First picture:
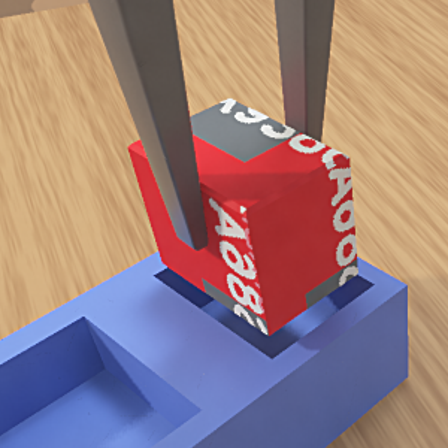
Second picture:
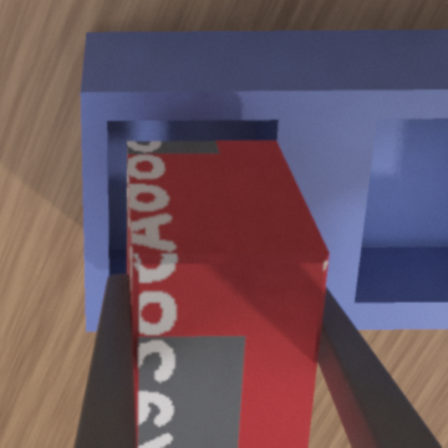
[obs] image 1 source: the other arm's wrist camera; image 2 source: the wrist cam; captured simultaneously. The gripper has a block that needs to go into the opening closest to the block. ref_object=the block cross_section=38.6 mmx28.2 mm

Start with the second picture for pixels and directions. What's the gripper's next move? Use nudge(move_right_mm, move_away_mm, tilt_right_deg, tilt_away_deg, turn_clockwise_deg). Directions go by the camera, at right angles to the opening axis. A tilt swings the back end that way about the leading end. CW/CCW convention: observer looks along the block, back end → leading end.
nudge(-1.3, 0.7, 0, 0, 0)
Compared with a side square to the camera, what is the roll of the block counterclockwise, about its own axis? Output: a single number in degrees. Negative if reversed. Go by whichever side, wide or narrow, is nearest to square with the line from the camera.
-11
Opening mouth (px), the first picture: [263, 280]
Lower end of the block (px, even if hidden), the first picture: [260, 271]
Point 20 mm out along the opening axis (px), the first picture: [251, 213]
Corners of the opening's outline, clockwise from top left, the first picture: [153, 275], [256, 215], [374, 284], [272, 359]
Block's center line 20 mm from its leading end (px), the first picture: [247, 202]
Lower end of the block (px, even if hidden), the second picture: [197, 225]
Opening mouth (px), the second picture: [189, 216]
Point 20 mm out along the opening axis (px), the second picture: [202, 286]
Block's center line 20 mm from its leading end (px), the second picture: [212, 298]
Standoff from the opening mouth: 4.1 mm
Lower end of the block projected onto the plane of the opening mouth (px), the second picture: [195, 212]
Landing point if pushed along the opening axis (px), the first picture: [262, 284]
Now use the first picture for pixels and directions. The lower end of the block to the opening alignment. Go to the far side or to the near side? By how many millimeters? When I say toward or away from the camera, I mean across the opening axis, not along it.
1.4 mm to the far side
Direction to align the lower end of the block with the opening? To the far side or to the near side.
Far side
